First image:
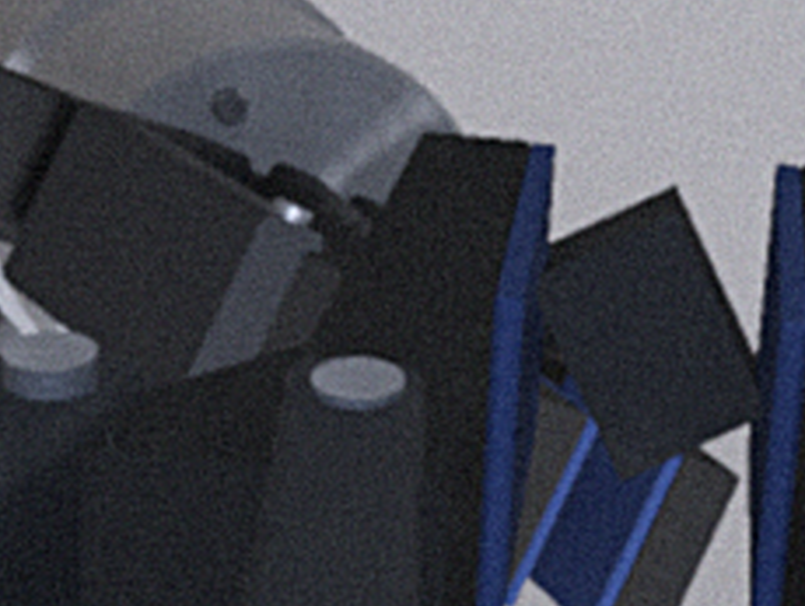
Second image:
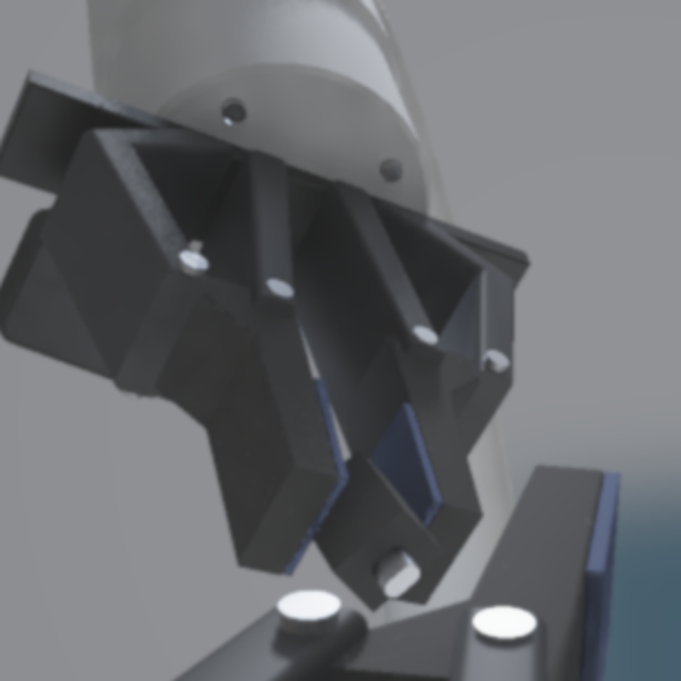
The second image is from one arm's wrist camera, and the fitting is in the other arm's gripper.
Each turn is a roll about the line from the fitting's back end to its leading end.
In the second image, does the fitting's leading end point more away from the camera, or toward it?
Toward
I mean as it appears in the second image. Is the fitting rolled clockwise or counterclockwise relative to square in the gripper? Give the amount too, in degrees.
30 degrees clockwise
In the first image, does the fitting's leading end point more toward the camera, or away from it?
Away
